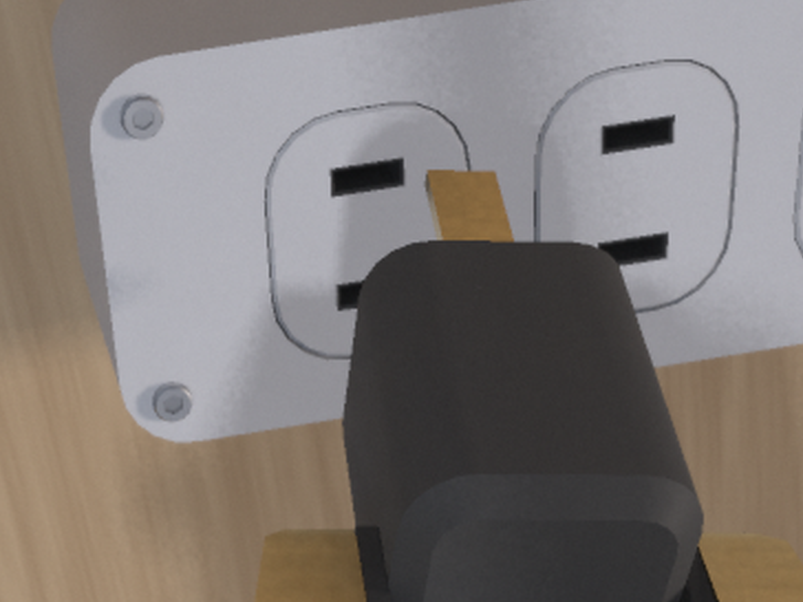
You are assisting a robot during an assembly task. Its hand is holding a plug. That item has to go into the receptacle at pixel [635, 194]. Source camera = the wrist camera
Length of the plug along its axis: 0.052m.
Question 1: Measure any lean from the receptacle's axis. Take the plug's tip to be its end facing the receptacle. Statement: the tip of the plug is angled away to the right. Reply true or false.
true
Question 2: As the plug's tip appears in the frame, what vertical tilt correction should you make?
Tip tilted down
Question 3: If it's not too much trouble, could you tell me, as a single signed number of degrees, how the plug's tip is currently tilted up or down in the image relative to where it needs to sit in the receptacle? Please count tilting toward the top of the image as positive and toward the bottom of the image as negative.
+14°
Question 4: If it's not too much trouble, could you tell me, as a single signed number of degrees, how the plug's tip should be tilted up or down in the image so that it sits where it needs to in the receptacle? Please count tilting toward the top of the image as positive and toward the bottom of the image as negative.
-14°
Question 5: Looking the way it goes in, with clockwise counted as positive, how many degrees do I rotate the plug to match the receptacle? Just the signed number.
-7
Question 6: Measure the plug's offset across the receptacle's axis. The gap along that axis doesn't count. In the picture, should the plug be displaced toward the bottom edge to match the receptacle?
Yes
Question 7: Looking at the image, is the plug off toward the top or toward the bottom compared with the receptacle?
It's off toward the top of the image.
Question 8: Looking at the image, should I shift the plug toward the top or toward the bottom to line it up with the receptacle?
Shift it toward the bottom of the image.
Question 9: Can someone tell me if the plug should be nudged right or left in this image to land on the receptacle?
It should be nudged right.
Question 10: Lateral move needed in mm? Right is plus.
26.4 mm
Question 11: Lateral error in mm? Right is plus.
-26.4 mm
